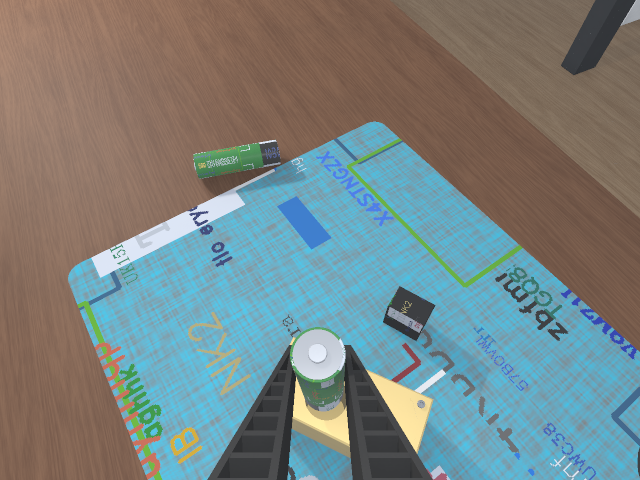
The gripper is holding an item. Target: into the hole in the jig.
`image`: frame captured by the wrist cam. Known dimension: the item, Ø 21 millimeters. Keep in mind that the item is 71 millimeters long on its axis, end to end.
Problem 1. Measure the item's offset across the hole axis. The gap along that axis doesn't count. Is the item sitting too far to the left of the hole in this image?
Yes

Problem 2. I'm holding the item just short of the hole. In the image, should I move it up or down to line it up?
down

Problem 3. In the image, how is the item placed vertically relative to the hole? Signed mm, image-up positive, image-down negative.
+1.7 mm

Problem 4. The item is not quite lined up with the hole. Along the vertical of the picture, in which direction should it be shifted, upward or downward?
Downward

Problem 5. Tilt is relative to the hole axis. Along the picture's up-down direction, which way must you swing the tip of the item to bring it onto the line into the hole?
Downward

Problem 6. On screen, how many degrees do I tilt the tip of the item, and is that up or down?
3.4°, down

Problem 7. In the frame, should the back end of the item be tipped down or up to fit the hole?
up

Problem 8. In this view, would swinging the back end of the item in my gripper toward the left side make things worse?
Yes

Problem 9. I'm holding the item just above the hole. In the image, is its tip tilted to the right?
Yes

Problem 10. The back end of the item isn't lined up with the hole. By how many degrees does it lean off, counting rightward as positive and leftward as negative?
-2.1°
